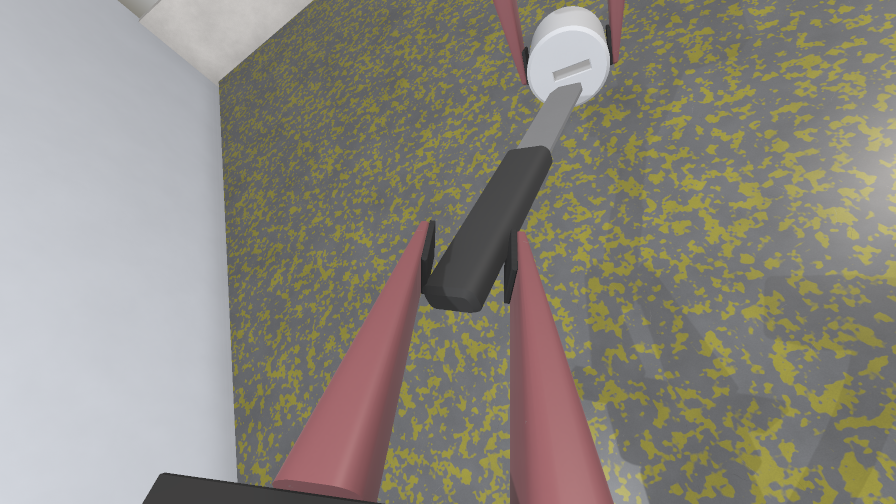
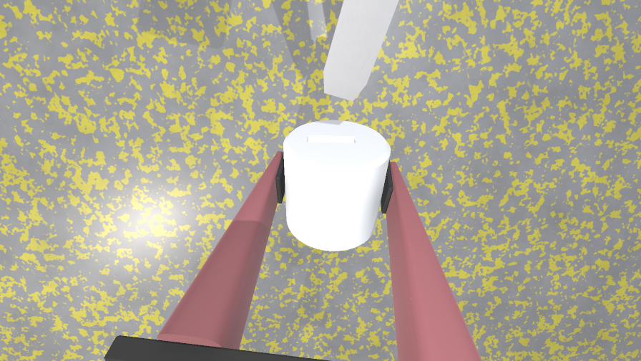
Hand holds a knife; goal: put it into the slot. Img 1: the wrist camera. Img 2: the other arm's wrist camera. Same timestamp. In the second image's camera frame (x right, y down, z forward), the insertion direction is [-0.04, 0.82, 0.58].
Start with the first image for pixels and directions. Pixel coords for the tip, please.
(569, 85)

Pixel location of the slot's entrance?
(571, 70)

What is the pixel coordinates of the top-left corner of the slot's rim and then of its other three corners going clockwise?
(552, 73), (589, 59), (591, 68), (555, 81)

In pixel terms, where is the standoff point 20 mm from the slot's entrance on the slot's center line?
(572, 84)

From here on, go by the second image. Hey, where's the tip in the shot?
(338, 96)

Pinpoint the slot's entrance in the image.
(331, 139)

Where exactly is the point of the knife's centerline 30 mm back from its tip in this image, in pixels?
(366, 14)

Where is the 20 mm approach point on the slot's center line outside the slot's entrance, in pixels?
(334, 93)

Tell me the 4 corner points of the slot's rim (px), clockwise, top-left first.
(308, 136), (354, 136), (356, 142), (308, 141)

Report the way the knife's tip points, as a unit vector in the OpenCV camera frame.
[-0.28, 0.77, 0.57]

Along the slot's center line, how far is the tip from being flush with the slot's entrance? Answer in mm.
18.6 mm

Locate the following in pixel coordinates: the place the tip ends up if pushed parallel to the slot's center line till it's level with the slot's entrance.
(335, 138)

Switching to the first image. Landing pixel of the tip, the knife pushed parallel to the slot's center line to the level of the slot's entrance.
(569, 73)

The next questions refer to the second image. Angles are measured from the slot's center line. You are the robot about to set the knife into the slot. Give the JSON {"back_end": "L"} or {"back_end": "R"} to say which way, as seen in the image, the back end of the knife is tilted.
{"back_end": "R"}

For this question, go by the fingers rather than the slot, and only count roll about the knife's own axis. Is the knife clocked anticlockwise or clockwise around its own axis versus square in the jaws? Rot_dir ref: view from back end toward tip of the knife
Anticlockwise

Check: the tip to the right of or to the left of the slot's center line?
Right

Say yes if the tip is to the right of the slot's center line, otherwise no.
Yes
